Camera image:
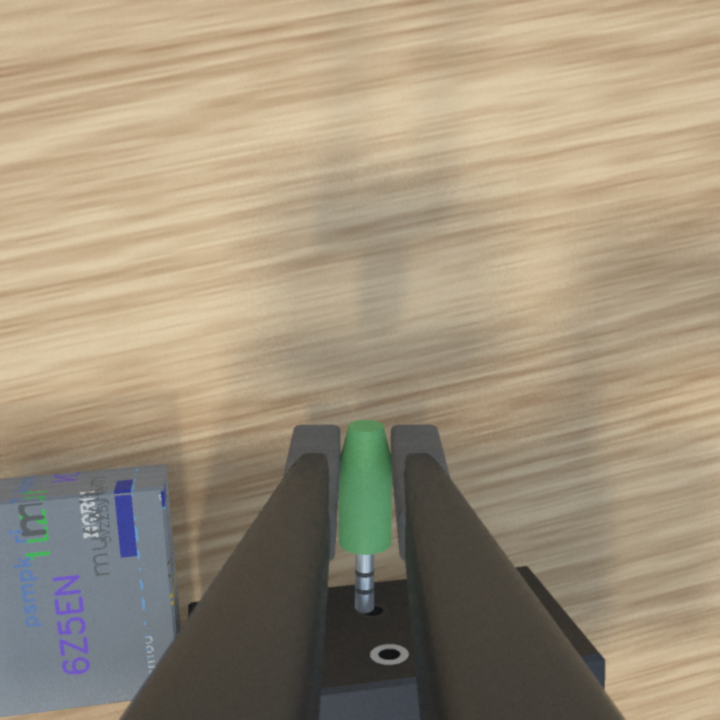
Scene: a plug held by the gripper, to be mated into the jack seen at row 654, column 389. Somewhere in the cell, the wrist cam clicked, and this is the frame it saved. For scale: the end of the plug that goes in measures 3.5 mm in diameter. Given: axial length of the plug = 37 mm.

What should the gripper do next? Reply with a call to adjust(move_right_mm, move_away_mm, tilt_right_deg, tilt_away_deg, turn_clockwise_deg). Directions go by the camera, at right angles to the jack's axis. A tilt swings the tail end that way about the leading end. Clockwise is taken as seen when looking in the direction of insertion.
adjust(4.3, -5.6, -2, 4, 0)
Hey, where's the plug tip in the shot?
(364, 609)
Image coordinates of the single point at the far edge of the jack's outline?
(389, 648)
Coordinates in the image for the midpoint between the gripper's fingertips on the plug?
(365, 444)
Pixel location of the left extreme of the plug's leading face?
(357, 609)
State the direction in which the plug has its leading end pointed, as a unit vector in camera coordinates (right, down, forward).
[-0.01, 0.96, 0.27]
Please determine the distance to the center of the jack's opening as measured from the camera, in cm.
17.3 cm
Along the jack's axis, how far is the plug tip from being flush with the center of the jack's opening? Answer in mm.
6.1 mm
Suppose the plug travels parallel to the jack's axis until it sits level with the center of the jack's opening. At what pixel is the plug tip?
(365, 639)
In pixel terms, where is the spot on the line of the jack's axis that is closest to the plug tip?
(388, 623)
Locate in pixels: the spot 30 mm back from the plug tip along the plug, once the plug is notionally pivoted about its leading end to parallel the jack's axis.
(358, 457)
